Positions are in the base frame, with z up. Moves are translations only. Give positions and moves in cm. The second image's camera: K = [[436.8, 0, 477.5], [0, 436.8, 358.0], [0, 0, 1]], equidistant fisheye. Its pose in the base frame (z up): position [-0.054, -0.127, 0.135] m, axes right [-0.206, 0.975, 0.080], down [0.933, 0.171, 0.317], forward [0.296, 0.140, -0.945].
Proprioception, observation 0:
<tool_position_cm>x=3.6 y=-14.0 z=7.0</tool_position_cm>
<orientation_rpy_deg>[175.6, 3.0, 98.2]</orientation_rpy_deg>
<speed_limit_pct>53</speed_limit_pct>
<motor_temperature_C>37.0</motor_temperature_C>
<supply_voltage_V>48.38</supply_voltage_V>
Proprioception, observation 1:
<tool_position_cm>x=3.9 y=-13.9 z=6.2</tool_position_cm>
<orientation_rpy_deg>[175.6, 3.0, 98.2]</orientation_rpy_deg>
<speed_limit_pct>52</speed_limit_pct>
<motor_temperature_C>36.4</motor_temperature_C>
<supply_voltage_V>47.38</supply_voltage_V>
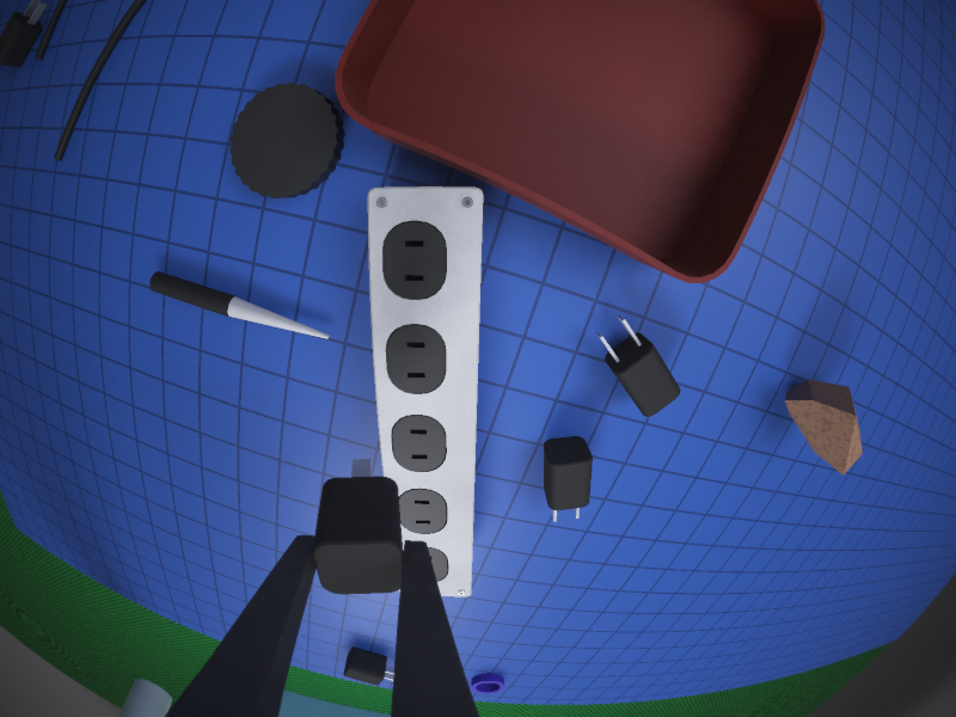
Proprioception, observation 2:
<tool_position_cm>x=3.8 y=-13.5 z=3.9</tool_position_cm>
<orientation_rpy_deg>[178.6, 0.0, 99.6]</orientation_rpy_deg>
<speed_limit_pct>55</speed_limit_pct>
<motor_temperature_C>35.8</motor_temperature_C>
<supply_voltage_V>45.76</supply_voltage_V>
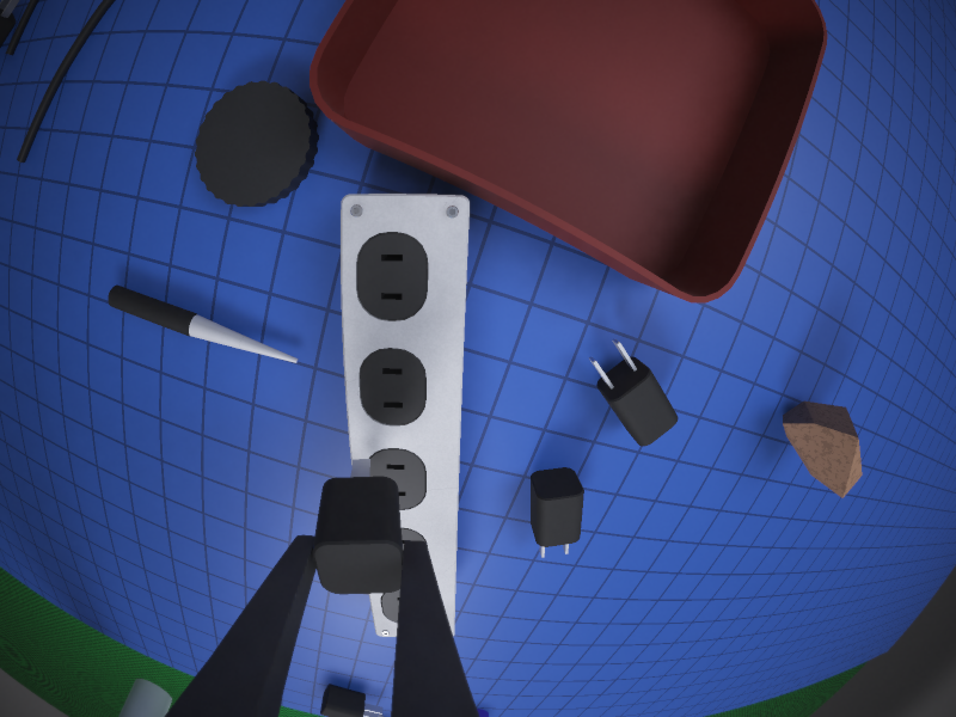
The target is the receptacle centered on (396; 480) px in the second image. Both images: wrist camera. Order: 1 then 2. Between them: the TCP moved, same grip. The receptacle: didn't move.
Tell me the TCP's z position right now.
3.9
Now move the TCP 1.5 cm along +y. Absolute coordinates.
x=3.8 y=-12.0 z=3.9
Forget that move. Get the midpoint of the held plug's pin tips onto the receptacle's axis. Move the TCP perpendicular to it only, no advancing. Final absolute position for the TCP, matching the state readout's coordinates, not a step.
x=4.5 y=-12.3 z=3.9
